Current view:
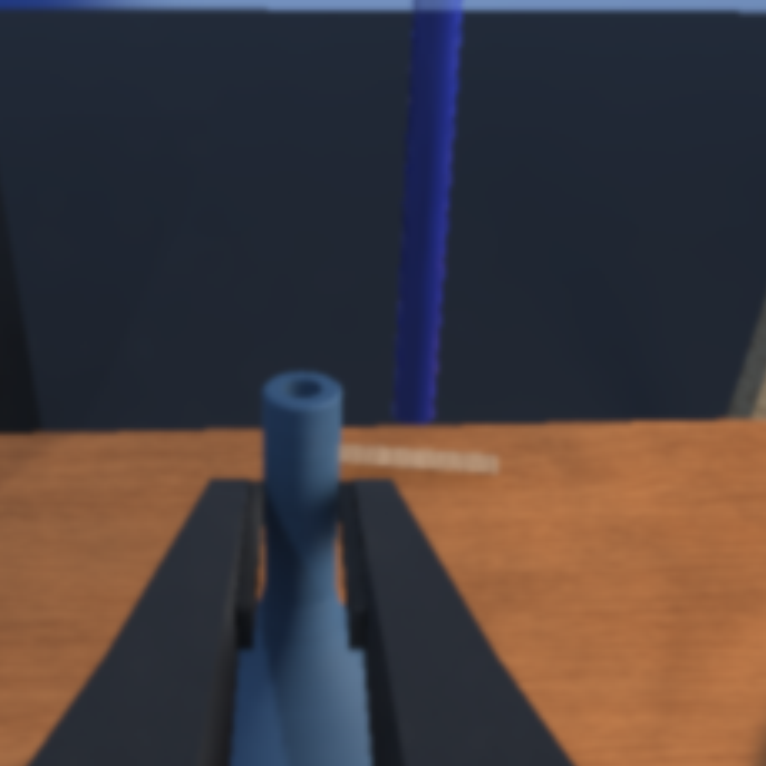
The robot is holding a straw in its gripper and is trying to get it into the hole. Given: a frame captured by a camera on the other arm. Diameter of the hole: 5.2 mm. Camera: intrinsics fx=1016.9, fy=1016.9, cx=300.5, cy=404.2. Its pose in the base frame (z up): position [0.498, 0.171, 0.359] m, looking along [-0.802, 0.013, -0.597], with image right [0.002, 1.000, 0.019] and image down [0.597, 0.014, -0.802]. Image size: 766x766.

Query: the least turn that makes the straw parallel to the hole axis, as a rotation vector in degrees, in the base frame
[-1, -1, 0]
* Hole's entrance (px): (302, 388)
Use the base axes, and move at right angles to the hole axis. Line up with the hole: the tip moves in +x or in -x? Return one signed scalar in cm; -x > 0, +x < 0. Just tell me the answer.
2.2
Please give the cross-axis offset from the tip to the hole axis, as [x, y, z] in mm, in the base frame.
[-21.6, -11.2, -3.2]
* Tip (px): (412, 415)
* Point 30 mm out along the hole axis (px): (305, 151)
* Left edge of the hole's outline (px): (281, 387)
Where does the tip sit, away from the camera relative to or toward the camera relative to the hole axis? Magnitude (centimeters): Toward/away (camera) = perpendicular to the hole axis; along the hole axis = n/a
Toward, 2.1 cm
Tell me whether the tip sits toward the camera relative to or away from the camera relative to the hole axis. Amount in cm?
Toward, 2.1 cm
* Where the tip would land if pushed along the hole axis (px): (407, 483)
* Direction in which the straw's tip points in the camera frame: [0.00, 0.87, 0.48]
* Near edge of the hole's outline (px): (301, 398)
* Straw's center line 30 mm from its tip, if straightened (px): (434, 122)
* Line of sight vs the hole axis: 63 degrees
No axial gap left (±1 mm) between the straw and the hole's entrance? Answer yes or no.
No
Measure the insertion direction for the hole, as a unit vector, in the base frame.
[0.14, 0.01, -0.99]
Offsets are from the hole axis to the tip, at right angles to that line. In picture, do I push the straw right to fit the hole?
No
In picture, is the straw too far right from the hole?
Yes
